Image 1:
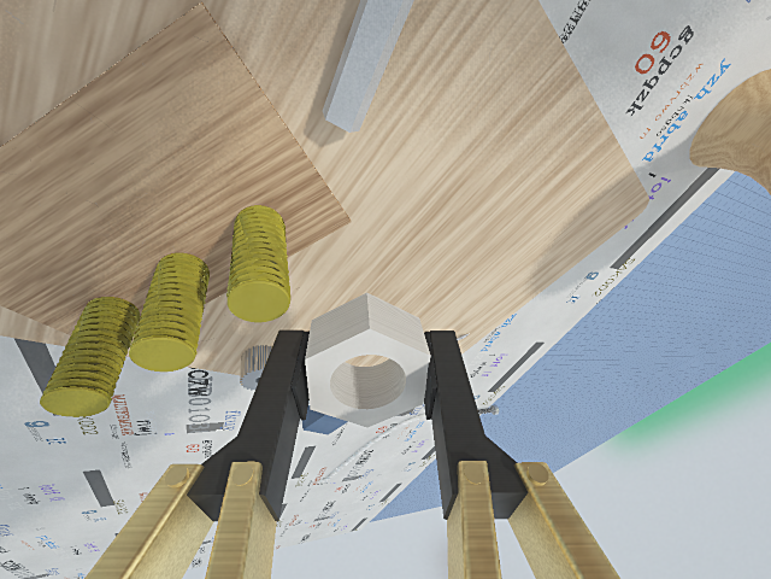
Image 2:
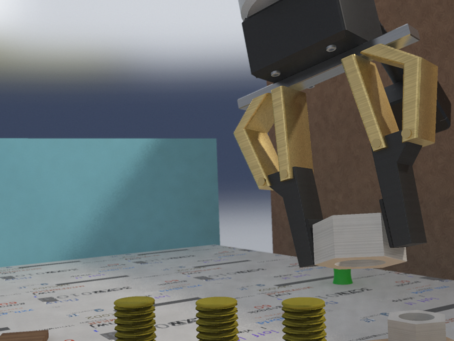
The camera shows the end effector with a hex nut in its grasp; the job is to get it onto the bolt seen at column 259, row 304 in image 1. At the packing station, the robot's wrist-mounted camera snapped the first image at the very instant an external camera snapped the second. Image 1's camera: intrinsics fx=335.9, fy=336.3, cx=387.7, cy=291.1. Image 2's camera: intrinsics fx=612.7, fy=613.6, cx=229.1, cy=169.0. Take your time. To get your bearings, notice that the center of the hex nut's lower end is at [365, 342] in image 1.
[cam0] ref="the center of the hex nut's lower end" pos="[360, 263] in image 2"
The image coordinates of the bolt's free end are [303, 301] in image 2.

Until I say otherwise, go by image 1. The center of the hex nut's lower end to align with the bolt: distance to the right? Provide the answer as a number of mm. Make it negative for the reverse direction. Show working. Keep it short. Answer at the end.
Leading end at [365, 342], bolt at [259, 304]
Gap along the axis ≈ 23.2 mm
Pushed straight on, it lands at [354, 298]
Its miss has a component of 94.8 px to the right
Scale that way ≈ 2.54 px/mm
Offset = 94.8 / 2.54 = 37.3 mm
Answer: -37.3

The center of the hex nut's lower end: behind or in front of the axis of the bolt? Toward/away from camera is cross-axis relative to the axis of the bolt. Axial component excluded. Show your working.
Image 1: leading end at [365, 342], bolt at [259, 304]
Image 2: leading end at [360, 263], bolt at [303, 301]
Let g be the gap along the axis, d the offset away from image 1's camera, and s the offset to the right in image 1
s ≈ 37.3 mm
In image 1 it looks 14.6 mm out along the axis: 0.72 g + 0.68 d - 0.13 s = 14.6
In image 2 it looks 17.7 mm out along the axis: 0.98 g - 0.17 d - 0.12 s = 17.7
Solving: g = 23.3 mm, d = 3.9 mm
Answer: behind

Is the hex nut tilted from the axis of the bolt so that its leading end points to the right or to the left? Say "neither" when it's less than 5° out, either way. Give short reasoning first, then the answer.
Leading end at [365, 342]
20 mm back along its center line: [368, 382]
If it were straight, that would be at [378, 390]
The difference has a component of 10.1 px to the left
At about 3.01 px/mm, that's 10.1 / 3.01 = 3.4 mm
Its tail end leans asin(3.4 / 20) = 10° that way, so its leading end points to the right
Answer: right

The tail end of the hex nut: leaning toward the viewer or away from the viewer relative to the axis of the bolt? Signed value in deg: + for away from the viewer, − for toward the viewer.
-14
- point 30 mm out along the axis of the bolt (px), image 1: [258, 369]
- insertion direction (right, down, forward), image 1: [-0.25, -0.69, 0.68]
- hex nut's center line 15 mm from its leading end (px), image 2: [357, 233]
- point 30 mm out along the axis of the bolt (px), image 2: [301, 244]
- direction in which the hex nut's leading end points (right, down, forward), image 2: [0.01, 0.96, -0.29]
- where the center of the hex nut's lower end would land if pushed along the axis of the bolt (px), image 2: [361, 310]

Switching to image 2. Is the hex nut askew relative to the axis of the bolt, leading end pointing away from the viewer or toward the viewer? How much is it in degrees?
17° toward
